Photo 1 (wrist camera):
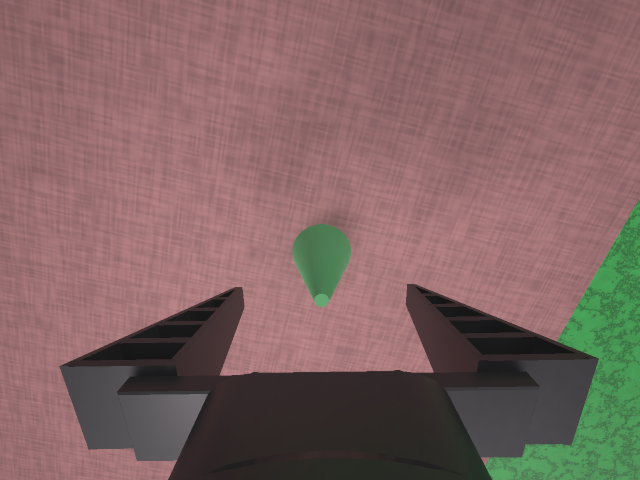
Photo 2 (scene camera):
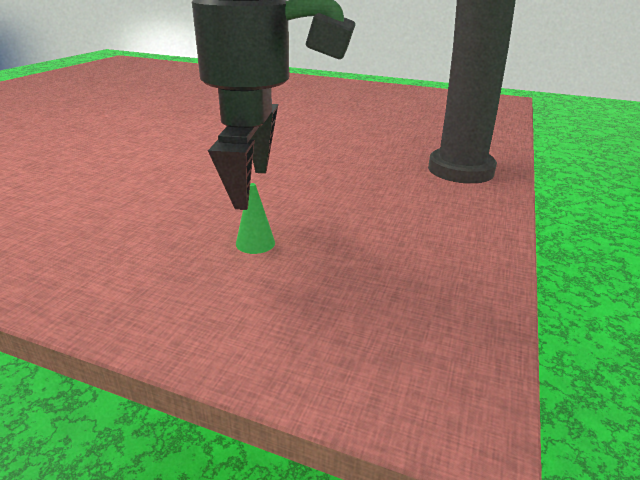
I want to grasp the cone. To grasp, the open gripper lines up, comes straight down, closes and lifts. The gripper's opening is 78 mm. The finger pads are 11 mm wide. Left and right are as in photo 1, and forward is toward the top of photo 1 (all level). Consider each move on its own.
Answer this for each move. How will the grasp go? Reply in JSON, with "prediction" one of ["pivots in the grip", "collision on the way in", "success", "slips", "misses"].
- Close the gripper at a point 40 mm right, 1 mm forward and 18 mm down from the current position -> {"prediction": "collision on the way in"}
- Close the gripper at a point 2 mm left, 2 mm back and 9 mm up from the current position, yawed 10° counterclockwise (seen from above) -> {"prediction": "misses"}
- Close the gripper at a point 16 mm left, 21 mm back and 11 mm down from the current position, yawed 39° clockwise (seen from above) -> {"prediction": "misses"}
